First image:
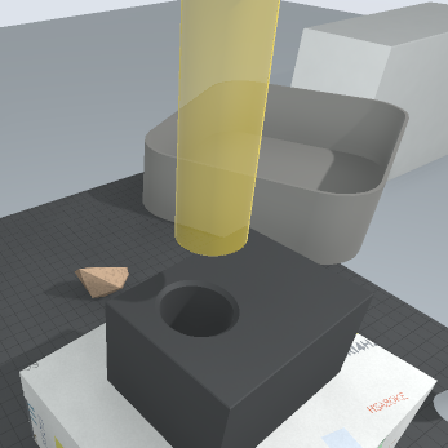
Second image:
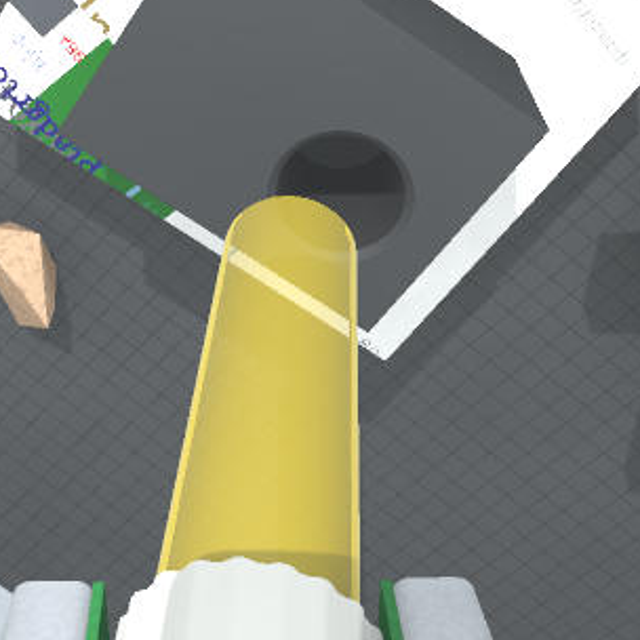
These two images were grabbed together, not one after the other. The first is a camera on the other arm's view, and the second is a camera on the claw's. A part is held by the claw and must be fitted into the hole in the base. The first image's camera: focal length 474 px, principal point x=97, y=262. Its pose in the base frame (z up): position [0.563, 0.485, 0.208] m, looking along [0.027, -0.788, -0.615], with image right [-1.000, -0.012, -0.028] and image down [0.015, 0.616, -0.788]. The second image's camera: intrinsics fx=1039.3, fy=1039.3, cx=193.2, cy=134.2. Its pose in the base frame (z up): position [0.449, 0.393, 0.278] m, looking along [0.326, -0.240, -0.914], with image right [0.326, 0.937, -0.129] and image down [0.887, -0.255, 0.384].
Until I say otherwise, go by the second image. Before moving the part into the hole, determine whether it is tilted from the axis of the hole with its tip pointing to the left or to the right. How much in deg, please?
0.3° right
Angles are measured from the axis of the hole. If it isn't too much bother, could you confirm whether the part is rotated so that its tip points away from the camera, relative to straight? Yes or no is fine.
No
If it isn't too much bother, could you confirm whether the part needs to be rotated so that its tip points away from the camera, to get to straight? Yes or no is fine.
Yes
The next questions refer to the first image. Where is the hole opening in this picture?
x=196, y=306
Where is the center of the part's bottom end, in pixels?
x=210, y=237
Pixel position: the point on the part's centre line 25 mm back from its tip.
x=216, y=165
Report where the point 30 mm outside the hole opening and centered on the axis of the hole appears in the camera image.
x=206, y=233
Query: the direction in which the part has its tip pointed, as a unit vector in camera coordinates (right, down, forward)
[0.07, 0.80, 0.60]
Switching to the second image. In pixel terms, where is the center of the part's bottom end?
x=290, y=250
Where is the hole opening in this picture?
x=340, y=198
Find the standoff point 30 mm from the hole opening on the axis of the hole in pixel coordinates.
x=340, y=277
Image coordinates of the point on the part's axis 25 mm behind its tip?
x=281, y=338
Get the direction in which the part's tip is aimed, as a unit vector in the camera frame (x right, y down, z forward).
[0.13, -0.43, 0.89]
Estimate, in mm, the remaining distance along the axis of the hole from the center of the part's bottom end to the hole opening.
22.8 mm
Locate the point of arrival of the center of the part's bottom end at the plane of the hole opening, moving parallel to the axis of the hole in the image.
x=295, y=193
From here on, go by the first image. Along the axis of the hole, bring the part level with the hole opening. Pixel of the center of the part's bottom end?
x=202, y=290
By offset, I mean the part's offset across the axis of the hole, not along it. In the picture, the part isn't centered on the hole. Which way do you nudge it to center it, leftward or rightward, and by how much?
Leftward, 1.3 mm
